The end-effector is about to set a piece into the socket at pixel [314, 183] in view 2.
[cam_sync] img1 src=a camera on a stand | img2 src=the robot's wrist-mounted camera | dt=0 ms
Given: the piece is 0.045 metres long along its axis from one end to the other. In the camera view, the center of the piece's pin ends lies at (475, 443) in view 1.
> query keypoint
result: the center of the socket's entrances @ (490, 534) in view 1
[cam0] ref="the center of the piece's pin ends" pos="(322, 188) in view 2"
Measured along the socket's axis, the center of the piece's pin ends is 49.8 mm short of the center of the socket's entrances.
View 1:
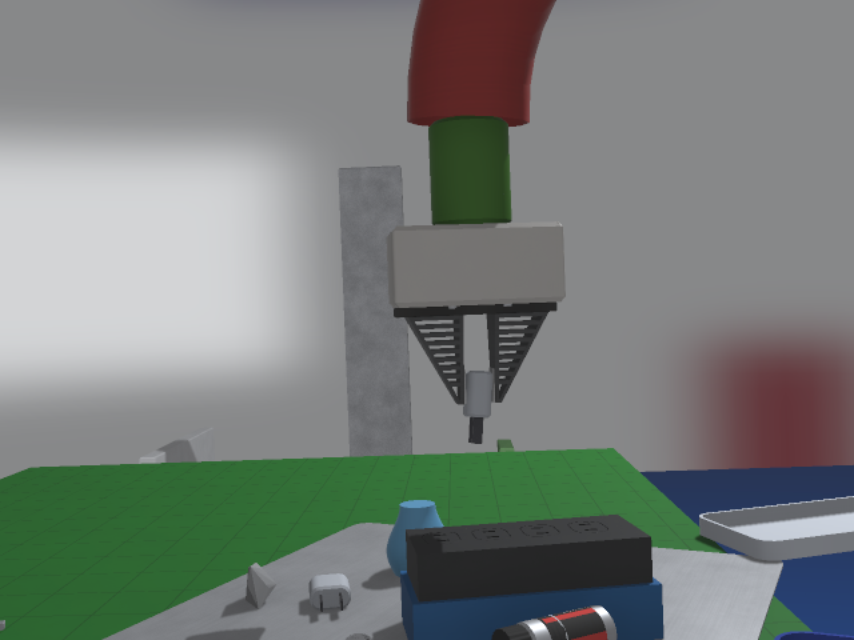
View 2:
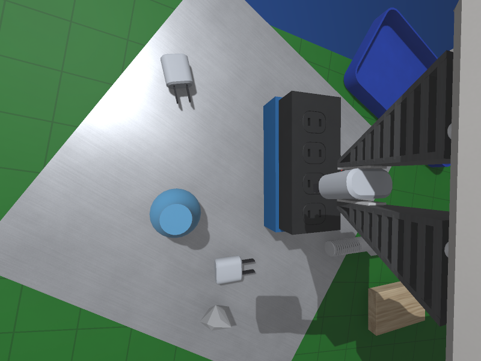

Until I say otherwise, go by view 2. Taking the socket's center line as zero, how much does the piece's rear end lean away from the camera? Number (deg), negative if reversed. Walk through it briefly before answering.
If it were straight, the piece would be seen about 38° from end-on
It's seen about 32° from end-on
Its rear end leans 38 - 32 = 6° toward the camera, so its tip points away from the camera
=> -6
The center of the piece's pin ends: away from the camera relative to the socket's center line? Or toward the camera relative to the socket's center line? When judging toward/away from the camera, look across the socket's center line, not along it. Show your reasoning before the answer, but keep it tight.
View 2: tip at (322, 188), socket at (314, 183)
View 1: tip at (475, 443), socket at (490, 534)
Let g be the gap along the axis, d the offset away from view 2's camera, and s the offset downward in view 2
s ≈ 3.7 mm
In view 2 it looks 5.2 mm out along the axis: 0.6 g + 0.8 d - 0.01 s = 5.2
In view 1 it looks 55.7 mm out along the axis: 0.97 g - 0.25 d - 0.03 s = 55.7
Solving: g = 49.6 mm, d = -30.7 mm
=> Toward
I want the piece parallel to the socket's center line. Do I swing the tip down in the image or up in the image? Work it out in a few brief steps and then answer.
Tip at (322, 188)
30 mm back along its center line: (351, 185)
If it were straight, that would be at (356, 191)
The difference has a component of 5.4 px up in the image
At about 1.74 px/mm, that's 5.4 / 1.74 = 3.1 mm
Its rear end leans asin(3.1 / 30) = 6° that way, so its tip points down in the image
=> Up
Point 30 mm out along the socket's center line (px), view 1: (489, 484)
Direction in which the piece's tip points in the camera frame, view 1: [-0.06, 0.99, -0.11]
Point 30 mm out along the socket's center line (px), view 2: (336, 184)
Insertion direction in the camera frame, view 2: [-0.30, -0.02, 0.95]
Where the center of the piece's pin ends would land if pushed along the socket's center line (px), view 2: (286, 185)
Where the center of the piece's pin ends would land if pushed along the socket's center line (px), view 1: (478, 522)
